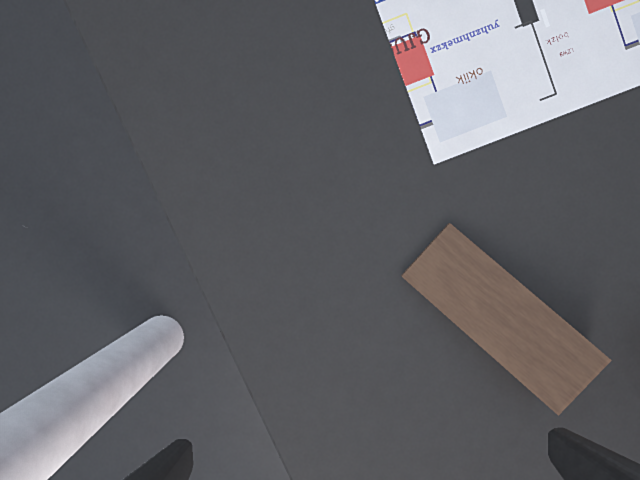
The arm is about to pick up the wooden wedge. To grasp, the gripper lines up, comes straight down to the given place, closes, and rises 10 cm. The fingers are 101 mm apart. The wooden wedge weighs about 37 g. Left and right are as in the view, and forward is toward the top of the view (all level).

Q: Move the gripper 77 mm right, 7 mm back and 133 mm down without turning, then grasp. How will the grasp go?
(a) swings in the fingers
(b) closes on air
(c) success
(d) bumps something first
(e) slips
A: d
